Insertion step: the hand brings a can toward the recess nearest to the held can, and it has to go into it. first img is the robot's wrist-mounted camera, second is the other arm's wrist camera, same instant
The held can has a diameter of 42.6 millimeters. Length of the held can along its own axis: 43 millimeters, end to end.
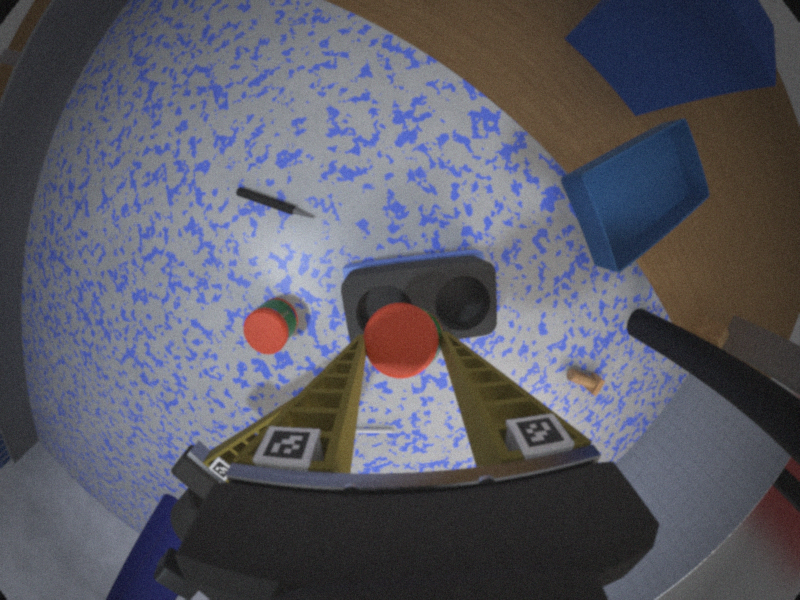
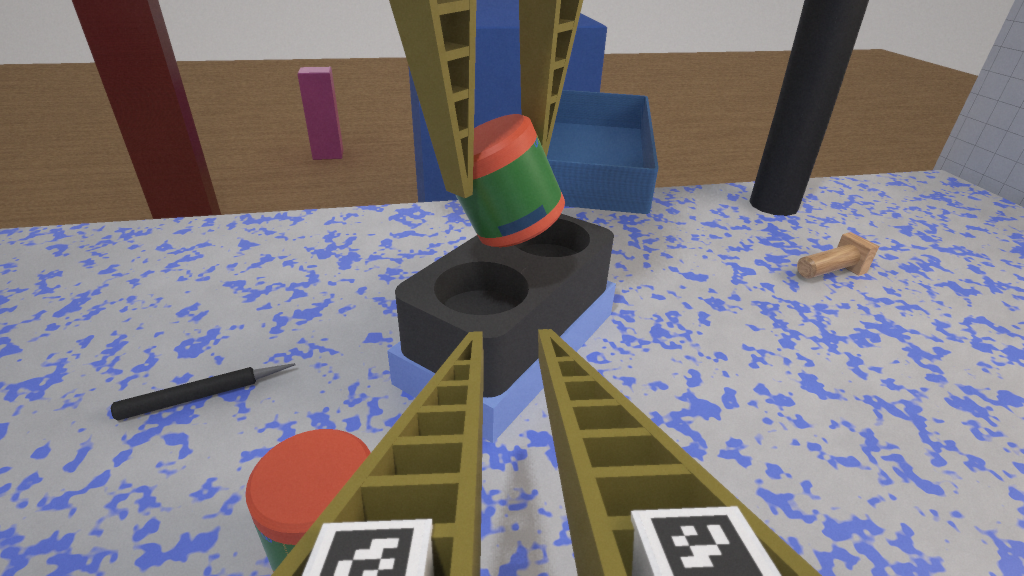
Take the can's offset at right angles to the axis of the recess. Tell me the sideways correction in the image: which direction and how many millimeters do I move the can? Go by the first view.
Left, 17.9 mm
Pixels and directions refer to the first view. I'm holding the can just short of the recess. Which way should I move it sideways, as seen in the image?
Left.
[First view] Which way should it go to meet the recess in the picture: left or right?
Left
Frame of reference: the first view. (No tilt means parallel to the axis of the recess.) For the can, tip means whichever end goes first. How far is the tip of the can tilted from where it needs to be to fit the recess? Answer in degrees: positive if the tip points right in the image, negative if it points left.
+13°
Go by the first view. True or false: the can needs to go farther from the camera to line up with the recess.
False
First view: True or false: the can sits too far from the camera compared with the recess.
True
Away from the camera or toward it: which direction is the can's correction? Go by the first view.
Toward the camera.
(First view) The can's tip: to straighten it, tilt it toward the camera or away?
Toward, by 22°.
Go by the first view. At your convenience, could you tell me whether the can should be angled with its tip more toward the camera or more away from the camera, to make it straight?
Toward
